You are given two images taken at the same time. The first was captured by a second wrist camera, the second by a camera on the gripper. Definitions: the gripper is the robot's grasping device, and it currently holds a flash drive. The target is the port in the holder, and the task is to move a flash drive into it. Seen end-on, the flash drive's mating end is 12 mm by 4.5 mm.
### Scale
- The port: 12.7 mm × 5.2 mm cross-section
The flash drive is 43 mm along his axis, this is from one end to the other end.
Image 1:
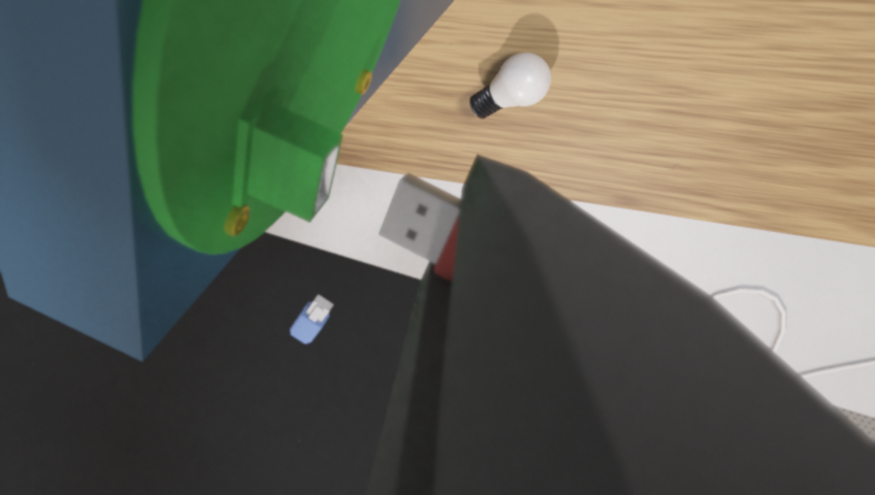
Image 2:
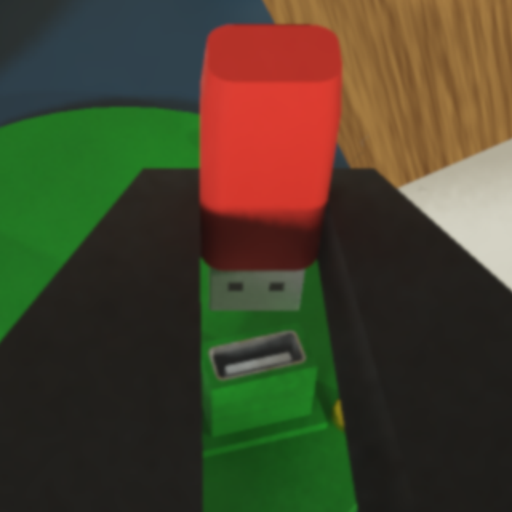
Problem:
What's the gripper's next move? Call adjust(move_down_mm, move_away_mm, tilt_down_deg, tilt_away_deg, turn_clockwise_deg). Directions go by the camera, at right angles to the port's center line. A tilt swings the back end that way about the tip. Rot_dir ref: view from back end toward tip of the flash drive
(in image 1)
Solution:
adjust(1.1, -0.1, -2, 3, -14)

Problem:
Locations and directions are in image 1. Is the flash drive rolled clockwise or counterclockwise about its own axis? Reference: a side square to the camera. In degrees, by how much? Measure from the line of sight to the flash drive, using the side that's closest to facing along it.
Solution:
28° counterclockwise
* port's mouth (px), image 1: (326, 179)
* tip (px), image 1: (392, 203)
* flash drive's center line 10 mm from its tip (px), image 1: (442, 228)
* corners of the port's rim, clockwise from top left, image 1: (338, 145), (327, 197), (314, 212), (325, 160)
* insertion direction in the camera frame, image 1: [-0.91, -0.42, 0.06]
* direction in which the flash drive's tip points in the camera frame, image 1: [-0.89, -0.45, 0.10]
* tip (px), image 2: (253, 297)
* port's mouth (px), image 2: (256, 355)
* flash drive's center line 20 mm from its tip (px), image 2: (261, 201)
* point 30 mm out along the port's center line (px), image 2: (265, 213)
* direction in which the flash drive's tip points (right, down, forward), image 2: [0.00, 0.63, 0.78]
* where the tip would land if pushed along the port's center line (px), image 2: (250, 351)
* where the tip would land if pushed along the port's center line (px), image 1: (328, 174)

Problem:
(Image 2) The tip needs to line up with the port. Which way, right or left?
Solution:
right

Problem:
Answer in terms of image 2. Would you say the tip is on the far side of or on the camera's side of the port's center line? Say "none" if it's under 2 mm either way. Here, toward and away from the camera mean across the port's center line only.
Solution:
none

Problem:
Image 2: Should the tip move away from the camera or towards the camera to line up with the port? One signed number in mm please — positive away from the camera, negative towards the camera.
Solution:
-0.5
